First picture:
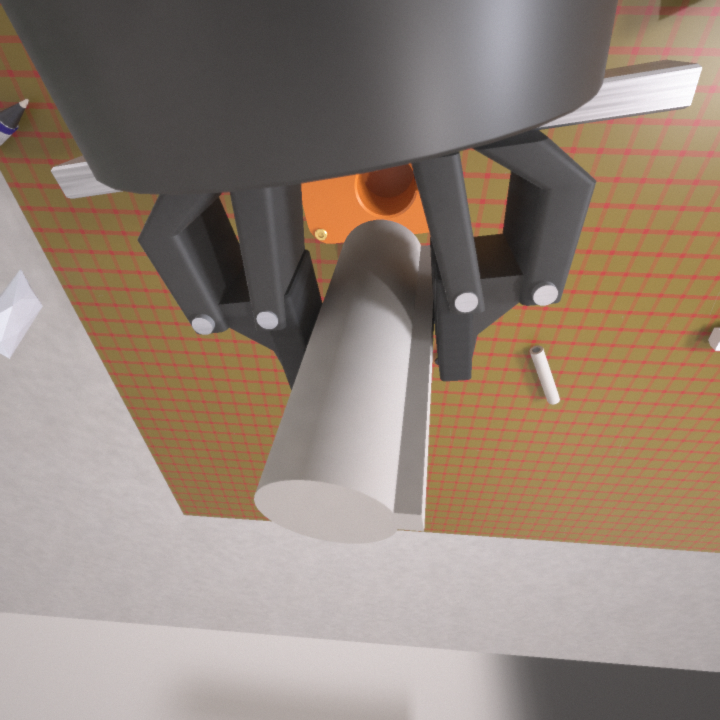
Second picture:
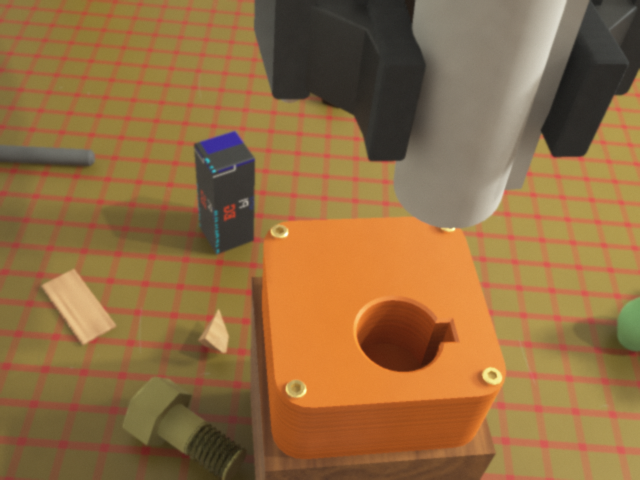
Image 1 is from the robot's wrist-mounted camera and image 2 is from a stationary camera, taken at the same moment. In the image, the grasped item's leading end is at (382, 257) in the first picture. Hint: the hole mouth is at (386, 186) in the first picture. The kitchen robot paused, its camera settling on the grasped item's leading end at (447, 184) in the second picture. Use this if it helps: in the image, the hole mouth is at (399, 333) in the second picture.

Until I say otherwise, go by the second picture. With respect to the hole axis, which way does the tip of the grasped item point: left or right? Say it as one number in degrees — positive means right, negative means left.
3
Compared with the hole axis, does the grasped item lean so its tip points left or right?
right
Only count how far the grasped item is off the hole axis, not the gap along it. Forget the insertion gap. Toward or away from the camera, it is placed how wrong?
Too much toward the camera
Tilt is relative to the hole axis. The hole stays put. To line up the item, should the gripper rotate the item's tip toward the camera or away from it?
Rotate the tip 8° toward the camera.
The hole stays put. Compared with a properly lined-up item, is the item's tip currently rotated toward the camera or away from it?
The tip is rotated 8° away from the camera.
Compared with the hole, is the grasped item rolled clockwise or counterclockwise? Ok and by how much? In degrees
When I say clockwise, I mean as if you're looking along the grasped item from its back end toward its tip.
0°
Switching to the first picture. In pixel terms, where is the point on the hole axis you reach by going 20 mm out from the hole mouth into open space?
(384, 202)
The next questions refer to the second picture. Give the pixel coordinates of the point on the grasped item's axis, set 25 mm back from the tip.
(464, 108)
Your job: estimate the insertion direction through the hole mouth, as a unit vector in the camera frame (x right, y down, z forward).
[-0.08, 0.64, 0.76]
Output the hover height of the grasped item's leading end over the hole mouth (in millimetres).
66
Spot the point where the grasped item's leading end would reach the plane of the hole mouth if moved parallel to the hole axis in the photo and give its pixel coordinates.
(401, 338)
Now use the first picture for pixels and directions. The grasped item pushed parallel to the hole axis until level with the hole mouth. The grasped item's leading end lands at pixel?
(387, 191)
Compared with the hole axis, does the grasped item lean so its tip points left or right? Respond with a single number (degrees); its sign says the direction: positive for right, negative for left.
4
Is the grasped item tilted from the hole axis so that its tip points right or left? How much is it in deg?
4° right
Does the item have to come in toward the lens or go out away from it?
in
